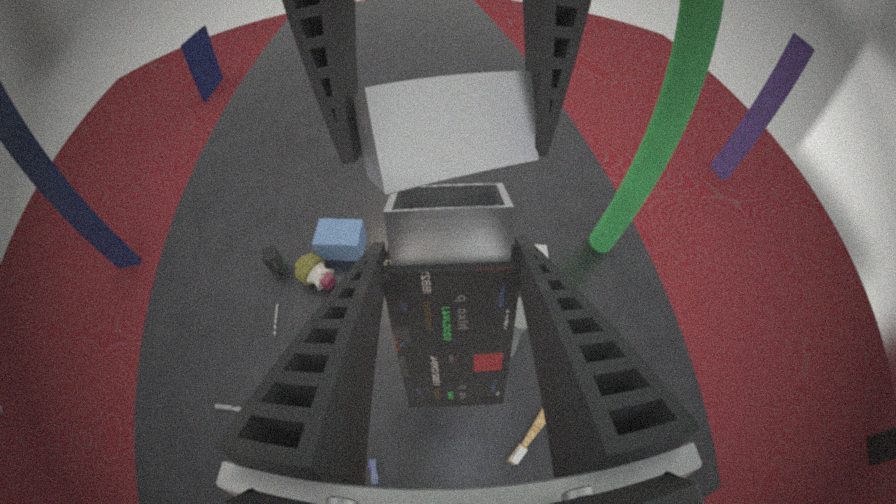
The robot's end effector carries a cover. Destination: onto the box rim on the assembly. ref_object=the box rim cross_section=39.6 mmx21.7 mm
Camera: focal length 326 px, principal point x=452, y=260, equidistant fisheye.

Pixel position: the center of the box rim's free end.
x=448, y=195

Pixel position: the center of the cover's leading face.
x=449, y=167

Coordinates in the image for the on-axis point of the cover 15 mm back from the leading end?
x=442, y=118

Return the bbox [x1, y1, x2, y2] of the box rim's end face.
[383, 183, 513, 212]

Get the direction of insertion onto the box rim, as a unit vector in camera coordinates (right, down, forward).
[0.03, 0.84, 0.55]

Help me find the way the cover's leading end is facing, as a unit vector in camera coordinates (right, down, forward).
[0.13, 0.87, 0.47]

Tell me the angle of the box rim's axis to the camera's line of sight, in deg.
68.3

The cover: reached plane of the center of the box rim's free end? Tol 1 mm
No

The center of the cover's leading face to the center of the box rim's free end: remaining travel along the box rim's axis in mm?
11.1 mm

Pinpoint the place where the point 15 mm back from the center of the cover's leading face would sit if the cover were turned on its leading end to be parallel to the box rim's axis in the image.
x=447, y=118

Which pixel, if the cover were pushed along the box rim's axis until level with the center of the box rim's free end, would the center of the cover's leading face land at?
x=450, y=201

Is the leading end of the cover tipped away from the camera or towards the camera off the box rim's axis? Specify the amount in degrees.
4.8° towards

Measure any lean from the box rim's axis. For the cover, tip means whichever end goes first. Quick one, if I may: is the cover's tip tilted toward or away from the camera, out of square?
Toward

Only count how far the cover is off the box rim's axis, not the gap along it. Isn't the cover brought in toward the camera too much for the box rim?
Yes

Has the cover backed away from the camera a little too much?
No

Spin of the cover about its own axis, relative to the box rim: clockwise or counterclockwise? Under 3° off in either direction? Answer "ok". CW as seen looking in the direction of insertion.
Counterclockwise

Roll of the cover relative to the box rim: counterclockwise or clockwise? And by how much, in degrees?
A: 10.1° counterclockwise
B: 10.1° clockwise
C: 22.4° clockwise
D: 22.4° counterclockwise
D

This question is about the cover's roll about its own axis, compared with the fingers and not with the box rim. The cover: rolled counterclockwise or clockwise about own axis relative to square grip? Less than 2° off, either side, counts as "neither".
Counterclockwise

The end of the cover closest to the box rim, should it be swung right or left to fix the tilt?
It should be swung left.

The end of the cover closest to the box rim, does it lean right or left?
It leans right.
